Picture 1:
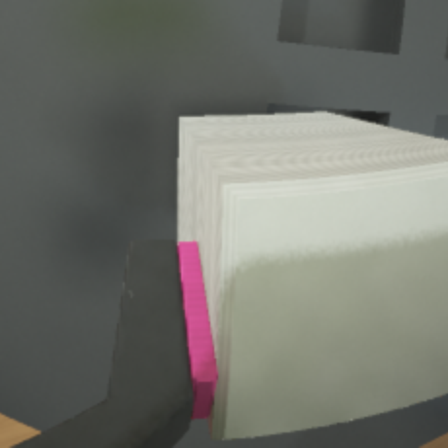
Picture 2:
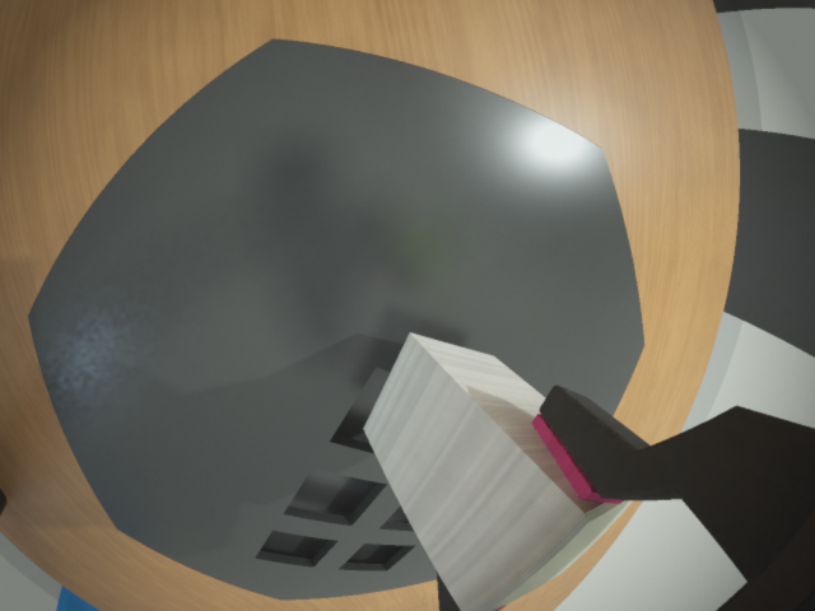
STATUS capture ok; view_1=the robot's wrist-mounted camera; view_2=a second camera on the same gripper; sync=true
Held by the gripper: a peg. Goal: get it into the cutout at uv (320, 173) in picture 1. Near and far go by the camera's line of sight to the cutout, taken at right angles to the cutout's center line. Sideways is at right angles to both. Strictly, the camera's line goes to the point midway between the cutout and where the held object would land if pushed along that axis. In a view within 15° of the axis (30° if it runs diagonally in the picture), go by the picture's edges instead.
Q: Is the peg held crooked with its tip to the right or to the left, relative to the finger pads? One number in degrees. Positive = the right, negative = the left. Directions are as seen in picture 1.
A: +0.9
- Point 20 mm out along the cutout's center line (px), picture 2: [412, 463]
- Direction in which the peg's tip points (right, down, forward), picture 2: [-0.39, -0.36, 0.85]
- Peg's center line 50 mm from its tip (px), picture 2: [543, 524]
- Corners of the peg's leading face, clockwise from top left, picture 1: [184, 121], [318, 117], [313, 243], [182, 251]
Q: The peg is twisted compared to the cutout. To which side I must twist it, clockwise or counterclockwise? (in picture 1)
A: Clockwise
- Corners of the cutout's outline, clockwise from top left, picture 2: [376, 366], [454, 397], [406, 460], [329, 441]
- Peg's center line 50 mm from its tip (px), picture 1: [340, 283]
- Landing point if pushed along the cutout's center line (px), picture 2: [420, 375]
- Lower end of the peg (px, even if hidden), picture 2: [429, 390]
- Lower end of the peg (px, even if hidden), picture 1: [251, 186]
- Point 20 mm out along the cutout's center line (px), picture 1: [354, 202]
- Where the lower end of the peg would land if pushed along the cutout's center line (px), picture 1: [244, 174]
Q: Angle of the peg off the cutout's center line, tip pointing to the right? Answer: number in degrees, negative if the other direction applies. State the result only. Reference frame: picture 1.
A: +0.5
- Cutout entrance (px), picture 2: [393, 420]
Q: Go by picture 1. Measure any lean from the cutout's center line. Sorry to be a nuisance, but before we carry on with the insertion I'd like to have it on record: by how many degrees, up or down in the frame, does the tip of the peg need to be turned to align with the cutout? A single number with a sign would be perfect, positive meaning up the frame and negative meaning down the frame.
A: +5.6°
